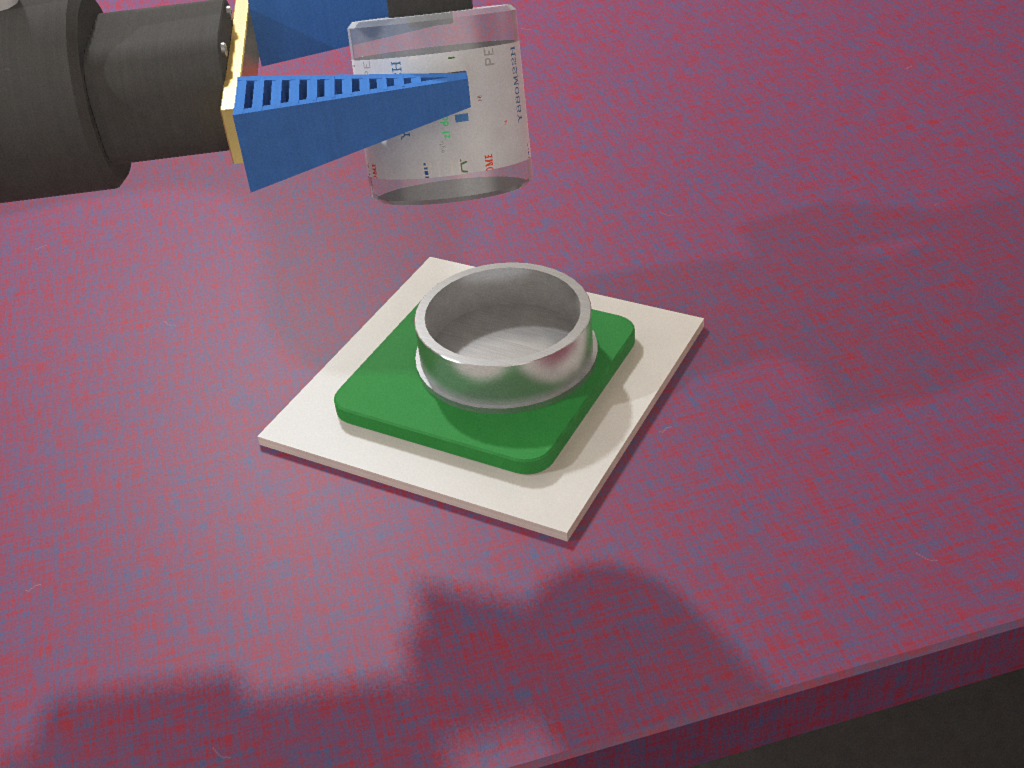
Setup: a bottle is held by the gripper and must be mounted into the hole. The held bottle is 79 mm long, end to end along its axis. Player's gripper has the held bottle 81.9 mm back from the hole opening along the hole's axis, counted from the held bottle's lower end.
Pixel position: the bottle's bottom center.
x=452, y=190
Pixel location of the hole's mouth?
x=502, y=311
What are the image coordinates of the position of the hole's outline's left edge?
x=424, y=319
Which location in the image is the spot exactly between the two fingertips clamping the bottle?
x=459, y=45
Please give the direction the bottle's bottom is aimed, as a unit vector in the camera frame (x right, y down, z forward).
[0.11, 0.95, 0.29]
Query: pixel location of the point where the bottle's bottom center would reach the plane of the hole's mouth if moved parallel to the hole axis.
x=472, y=355
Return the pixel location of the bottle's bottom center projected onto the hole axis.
x=486, y=149
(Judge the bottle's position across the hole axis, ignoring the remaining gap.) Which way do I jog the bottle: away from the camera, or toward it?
away
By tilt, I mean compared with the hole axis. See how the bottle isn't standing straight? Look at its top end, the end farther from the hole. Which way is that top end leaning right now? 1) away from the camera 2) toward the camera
1
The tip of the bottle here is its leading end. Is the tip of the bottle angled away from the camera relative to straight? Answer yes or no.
no
